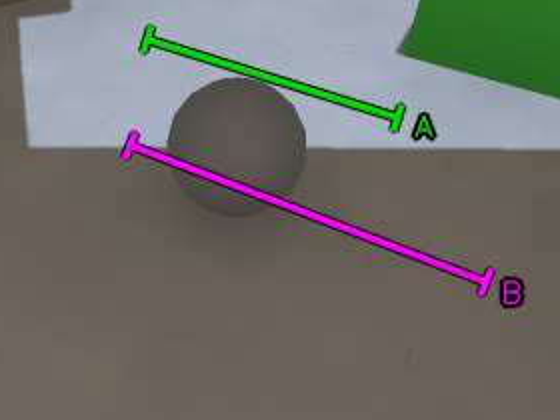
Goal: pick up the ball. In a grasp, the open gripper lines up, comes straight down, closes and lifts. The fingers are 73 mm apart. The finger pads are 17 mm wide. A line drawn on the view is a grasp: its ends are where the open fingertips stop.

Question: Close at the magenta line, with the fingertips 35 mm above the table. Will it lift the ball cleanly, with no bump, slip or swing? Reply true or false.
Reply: false
